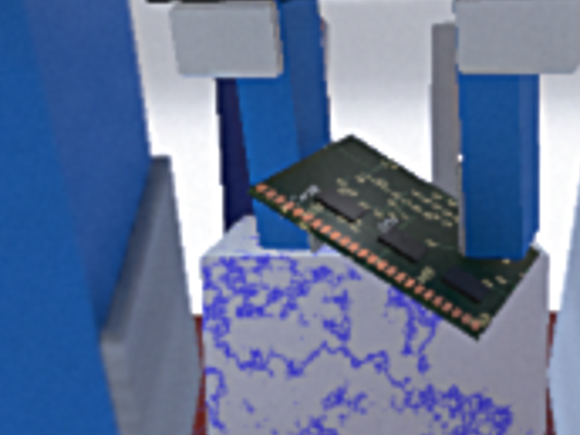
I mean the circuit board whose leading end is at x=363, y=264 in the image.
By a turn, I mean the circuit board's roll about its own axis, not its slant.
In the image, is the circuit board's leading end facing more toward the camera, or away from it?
Toward

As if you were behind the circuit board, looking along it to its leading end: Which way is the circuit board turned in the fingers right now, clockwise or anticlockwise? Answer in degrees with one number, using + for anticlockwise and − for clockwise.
+31
